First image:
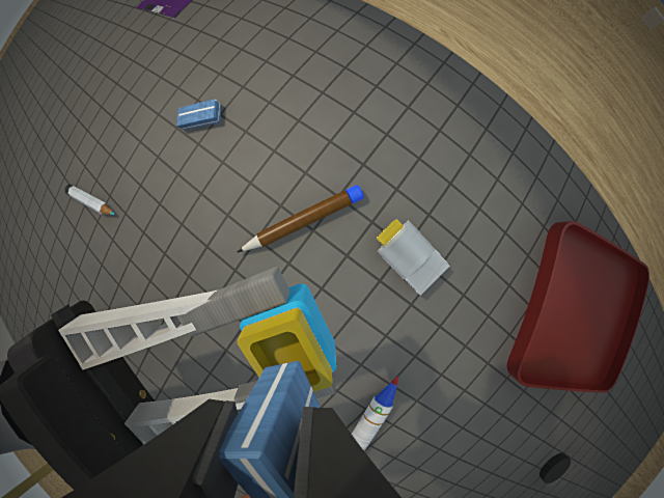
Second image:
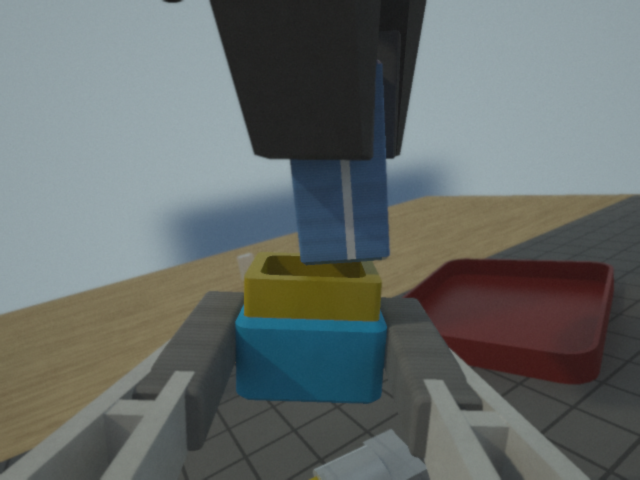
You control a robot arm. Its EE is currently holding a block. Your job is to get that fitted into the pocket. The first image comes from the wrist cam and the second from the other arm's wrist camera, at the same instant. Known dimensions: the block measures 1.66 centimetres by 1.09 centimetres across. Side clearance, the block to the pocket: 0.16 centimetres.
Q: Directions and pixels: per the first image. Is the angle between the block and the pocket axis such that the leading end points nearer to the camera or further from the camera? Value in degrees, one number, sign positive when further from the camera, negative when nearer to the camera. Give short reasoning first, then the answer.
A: If it were straight, the block would be seen about 42° from end-on
It's seen about 39° from end-on
Its tail end leans 42 - 39 = 3° nearer to the camera, so its leading end points further from the camera
Answer: +3
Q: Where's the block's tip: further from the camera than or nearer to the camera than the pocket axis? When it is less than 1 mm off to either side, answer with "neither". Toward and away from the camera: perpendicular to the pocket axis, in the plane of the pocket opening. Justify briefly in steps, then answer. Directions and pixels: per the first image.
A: The first image: leading end at (293, 386), pocket at (285, 365)
The second image: leading end at (345, 254), pocket at (313, 265)
Let g be the gap along the axis, d the offset away from the first image's camera, and s the offset to the right in the first image
s ≈ 3.1 mm
In the first image it looks 5.7 mm out along the axis: 0.61 g + 0.79 d - 0.02 s = 5.7
In the second image it looks 2.4 mm out along the axis: 0.96 g - 0.15 d + 0.23 s = 2.4
Solving: g = 2.6 mm, d = 5.3 mm
Answer: Further
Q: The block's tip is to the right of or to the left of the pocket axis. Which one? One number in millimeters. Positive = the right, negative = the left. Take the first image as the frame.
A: +3.1
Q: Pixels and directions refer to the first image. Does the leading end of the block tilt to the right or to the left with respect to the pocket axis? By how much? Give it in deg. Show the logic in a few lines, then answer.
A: Leading end at (293, 386)
30 mm back along its center line: (262, 465)
If it were straight, that would be at (281, 474)
The difference has a component of 20.3 px to the left
At about 4.95 px/mm, that's 20.3 / 4.95 = 4.1 mm
Its tail end leans asin(4.1 / 30) = 8° that way, so its leading end points to the right
Answer: Right, 8 degrees
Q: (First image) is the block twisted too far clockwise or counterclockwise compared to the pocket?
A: clockwise
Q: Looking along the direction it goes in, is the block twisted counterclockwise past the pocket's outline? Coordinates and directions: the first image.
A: No.
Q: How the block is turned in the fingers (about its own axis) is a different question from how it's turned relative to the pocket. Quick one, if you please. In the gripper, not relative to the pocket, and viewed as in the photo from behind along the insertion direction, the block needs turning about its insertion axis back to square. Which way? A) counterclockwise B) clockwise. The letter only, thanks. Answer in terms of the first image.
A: B
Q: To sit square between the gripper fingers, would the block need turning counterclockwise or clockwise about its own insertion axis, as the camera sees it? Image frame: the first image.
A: Clockwise
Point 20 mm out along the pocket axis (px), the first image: (275, 415)
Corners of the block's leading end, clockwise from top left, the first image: (268, 368), (298, 361), (317, 402), (288, 407)
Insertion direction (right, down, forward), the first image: [-0.01, -0.24, 0.97]
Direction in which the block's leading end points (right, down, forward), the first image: [0.11, -0.15, 0.98]
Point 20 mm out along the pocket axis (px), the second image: (317, 163)
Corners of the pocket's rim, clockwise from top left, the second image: (268, 254), (359, 258), (367, 278), (258, 274)
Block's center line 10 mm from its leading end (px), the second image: (341, 205)
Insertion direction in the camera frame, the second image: [-0.04, 0.98, 0.21]
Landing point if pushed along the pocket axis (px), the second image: (344, 267)
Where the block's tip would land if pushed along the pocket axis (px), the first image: (293, 380)
